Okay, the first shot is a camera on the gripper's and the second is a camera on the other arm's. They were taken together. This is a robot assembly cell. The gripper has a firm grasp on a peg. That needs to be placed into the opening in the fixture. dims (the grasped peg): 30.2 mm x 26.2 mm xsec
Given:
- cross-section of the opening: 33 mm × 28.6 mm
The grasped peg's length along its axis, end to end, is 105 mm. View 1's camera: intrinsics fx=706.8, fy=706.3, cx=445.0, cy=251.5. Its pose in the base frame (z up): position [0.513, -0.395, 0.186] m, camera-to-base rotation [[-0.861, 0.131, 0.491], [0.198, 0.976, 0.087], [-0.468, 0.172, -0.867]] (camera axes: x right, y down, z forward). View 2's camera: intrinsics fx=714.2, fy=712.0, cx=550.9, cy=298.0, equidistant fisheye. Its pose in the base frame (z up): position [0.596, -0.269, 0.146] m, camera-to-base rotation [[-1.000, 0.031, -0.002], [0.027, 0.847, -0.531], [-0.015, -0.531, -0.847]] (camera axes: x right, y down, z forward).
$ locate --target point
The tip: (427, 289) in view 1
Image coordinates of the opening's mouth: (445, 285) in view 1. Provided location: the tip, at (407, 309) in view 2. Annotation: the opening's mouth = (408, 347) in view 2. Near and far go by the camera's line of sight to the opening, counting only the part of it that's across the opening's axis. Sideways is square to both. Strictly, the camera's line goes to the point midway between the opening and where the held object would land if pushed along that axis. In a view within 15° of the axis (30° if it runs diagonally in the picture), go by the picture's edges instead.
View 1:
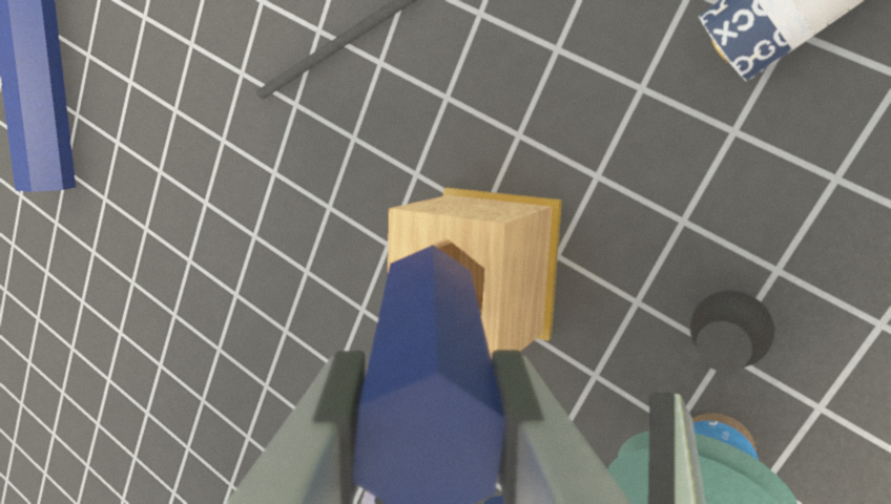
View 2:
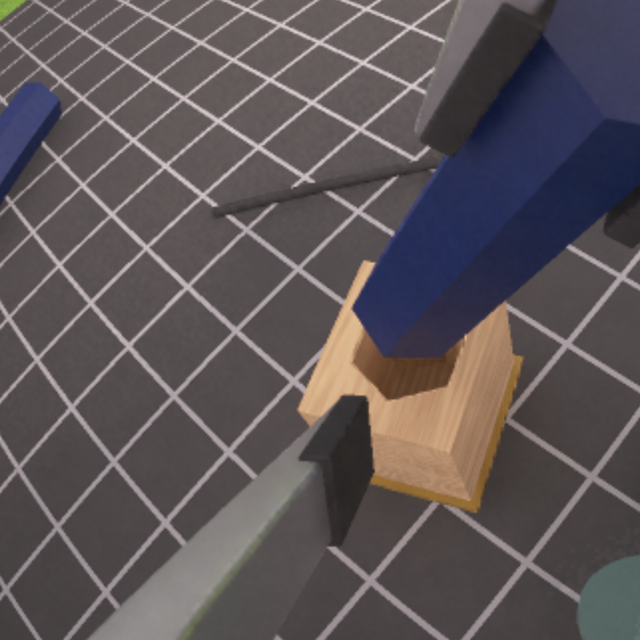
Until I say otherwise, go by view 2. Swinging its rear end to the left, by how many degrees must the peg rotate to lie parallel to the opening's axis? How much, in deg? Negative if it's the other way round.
23
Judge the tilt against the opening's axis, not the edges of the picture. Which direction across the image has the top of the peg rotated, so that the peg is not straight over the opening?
Right
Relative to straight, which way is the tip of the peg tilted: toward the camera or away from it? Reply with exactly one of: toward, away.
away
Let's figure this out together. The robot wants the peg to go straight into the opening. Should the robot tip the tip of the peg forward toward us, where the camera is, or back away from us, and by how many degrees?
Forward toward us, 19 degrees.
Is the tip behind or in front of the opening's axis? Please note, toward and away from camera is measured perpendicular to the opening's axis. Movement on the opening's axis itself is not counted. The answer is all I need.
Behind
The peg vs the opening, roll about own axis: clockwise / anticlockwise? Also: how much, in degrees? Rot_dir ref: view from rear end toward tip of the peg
4° clockwise
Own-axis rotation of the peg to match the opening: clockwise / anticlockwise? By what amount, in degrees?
4° anticlockwise
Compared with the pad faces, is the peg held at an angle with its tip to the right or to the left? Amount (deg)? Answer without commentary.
0°
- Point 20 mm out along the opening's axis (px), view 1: (416, 299)
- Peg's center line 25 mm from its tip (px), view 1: (428, 313)
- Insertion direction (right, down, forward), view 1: [0.47, -0.17, 0.87]
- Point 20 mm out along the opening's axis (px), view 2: (393, 309)
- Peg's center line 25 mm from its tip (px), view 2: (439, 271)
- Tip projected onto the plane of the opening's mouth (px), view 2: (418, 340)
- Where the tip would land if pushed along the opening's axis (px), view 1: (451, 279)
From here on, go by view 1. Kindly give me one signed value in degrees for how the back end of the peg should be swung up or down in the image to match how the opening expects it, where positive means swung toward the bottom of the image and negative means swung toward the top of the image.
-15°
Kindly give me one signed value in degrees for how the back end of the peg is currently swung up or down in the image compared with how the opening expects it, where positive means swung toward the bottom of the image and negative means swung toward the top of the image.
+15°
